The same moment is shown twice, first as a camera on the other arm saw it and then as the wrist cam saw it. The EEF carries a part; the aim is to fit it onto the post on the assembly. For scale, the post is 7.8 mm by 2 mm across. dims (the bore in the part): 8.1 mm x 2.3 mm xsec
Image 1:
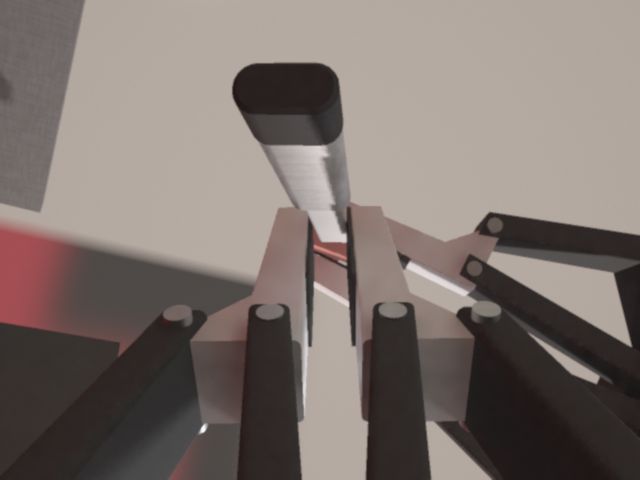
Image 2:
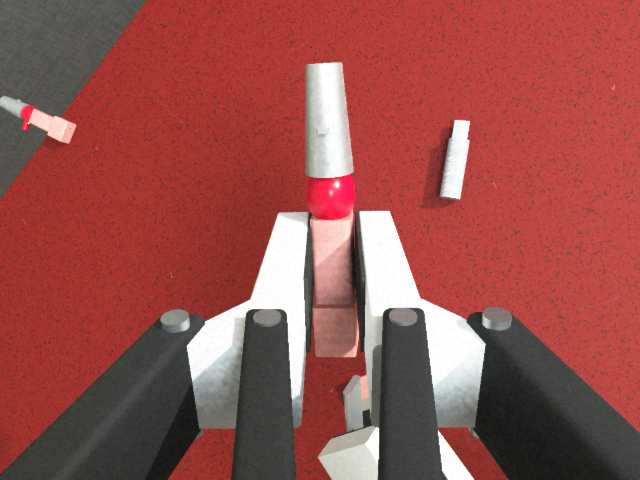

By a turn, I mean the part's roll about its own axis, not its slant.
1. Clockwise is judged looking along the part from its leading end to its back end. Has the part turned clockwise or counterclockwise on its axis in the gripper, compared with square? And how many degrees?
Counterclockwise, 7 degrees

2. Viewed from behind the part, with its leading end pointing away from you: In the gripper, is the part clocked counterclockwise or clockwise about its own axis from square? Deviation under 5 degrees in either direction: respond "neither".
Clockwise

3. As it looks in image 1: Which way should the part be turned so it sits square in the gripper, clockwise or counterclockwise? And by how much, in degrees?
Clockwise, 7 degrees

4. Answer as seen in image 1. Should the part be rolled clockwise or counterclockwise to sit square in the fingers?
Clockwise
